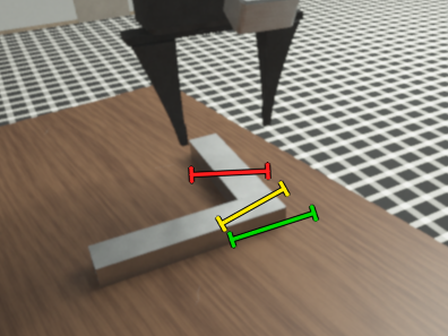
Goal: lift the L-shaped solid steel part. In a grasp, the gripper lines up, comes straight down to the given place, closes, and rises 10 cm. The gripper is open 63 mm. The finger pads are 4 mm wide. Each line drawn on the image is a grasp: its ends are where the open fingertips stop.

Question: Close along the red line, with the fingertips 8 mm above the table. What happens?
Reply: It swings in the fingers, since they grip too far from its center of mass.
